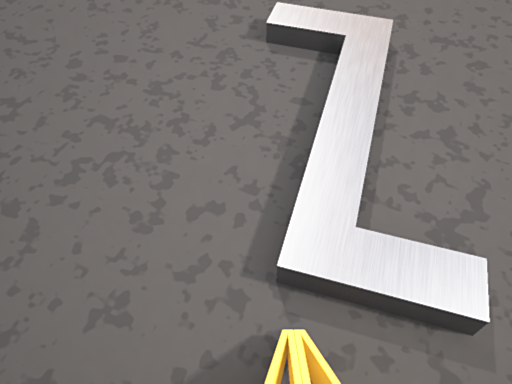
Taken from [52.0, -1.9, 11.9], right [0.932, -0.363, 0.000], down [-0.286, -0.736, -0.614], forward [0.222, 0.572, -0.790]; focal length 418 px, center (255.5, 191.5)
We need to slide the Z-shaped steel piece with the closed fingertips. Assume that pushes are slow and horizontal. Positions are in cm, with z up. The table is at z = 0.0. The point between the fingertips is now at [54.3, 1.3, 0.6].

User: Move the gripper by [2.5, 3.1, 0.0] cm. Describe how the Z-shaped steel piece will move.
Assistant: It slides along with almost no turn.

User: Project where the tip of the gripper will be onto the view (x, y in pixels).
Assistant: [324, 223]

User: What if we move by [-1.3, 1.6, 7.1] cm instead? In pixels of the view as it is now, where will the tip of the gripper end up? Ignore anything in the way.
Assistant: [203, 117]

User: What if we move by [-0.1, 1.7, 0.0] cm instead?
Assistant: [265, 288]
